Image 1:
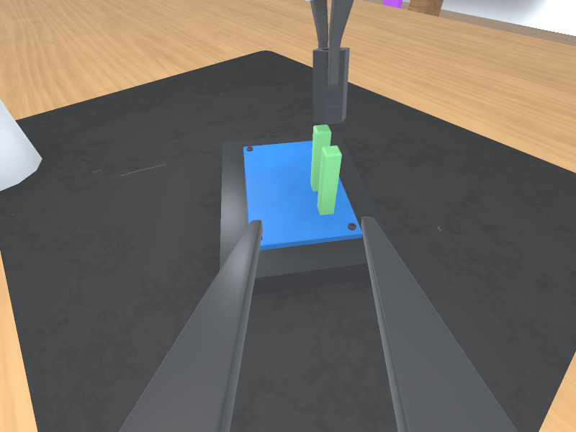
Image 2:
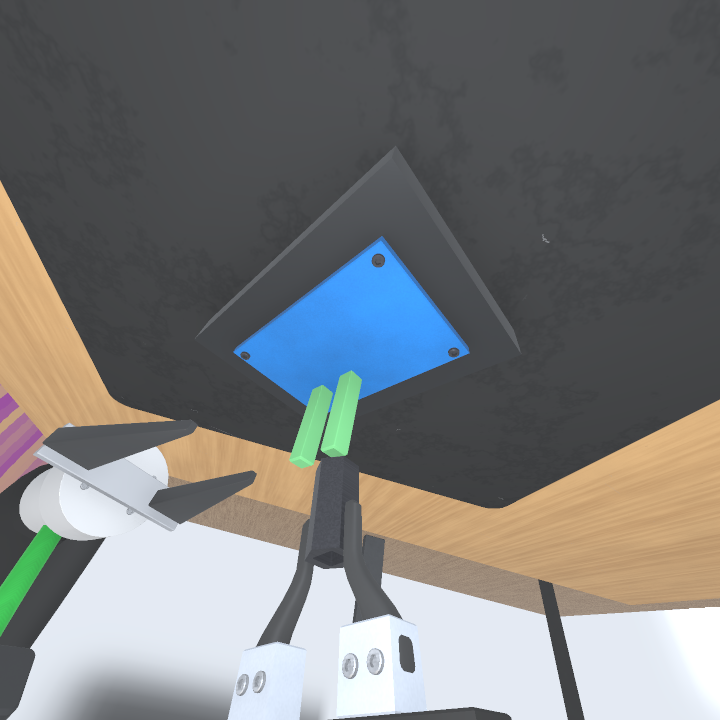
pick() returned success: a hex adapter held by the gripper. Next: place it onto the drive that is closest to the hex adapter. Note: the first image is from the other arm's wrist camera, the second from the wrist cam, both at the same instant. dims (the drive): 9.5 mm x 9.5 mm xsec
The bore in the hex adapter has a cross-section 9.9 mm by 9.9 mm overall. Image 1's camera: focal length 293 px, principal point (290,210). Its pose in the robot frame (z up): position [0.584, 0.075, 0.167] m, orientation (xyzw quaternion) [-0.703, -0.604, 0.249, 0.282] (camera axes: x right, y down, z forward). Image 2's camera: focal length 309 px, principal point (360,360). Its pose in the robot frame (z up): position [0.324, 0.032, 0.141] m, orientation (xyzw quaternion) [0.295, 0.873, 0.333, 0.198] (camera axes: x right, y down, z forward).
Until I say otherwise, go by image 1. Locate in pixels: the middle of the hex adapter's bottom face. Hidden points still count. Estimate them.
(329,119)
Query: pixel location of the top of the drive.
(322,128)
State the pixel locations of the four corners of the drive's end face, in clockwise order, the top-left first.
(314,125), (327,124), (330,130), (317,132)
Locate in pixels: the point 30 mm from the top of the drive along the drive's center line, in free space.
(326,77)
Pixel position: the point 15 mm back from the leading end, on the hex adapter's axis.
(330,93)
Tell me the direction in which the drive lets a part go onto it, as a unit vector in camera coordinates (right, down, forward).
[0.01, 0.70, 0.72]
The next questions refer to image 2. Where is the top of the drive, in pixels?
(333,453)
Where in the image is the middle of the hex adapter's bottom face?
(337,468)
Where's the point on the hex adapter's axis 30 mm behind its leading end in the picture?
(332,537)
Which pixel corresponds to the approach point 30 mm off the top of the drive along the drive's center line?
(317,522)
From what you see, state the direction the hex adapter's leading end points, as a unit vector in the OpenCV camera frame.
[0.00, -0.60, 0.80]
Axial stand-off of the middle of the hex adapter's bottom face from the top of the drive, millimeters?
5 mm
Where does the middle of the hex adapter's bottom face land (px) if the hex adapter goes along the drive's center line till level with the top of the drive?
(339,457)
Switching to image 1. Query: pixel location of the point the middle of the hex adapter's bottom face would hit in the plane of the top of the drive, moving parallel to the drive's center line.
(328,127)
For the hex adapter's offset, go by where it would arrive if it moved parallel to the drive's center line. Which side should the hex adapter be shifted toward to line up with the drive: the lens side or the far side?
the lens side
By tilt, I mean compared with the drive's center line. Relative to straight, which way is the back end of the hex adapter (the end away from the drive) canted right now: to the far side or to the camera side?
Far side
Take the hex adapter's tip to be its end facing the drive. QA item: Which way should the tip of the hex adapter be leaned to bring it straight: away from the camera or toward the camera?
The tip should be leaned 11° away from the camera.
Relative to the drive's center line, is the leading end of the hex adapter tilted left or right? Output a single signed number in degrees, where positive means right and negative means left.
4
